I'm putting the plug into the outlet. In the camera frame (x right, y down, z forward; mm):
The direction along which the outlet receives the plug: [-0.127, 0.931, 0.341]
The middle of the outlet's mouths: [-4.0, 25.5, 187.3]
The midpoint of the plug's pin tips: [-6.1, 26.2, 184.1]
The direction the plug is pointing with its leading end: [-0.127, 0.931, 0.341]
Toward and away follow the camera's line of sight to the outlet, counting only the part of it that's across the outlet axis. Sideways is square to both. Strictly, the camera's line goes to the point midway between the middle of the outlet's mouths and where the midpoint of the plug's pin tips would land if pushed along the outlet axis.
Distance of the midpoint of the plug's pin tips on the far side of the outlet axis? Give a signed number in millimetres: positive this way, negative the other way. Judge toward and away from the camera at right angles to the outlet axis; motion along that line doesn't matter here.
-3.3
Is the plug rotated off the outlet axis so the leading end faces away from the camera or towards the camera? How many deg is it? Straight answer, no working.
0°
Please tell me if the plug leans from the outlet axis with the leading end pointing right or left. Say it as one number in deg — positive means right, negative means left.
0
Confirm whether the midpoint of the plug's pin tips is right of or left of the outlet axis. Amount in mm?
left, 2.0 mm
